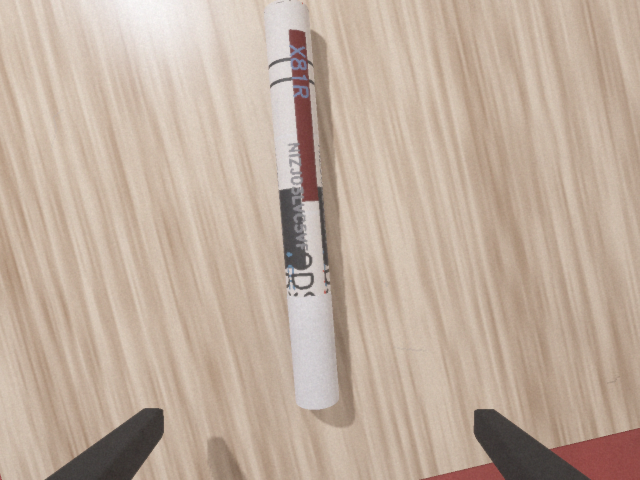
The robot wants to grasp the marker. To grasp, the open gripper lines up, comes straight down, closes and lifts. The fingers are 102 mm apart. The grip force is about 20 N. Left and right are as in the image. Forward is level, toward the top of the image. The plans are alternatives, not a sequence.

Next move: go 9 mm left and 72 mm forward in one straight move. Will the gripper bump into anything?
No.

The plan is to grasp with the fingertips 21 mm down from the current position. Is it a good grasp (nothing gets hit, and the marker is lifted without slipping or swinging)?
Yes

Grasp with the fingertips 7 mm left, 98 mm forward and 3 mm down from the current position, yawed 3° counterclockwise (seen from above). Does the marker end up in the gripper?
No.

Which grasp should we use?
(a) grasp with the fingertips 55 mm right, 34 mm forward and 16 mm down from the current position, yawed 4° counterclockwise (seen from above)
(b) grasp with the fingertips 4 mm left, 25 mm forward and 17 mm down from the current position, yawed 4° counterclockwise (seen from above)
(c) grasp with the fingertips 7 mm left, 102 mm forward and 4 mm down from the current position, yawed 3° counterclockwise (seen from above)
(b)

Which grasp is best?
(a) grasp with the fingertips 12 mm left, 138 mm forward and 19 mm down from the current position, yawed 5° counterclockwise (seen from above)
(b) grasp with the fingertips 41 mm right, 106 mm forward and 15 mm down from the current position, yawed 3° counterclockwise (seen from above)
(a)
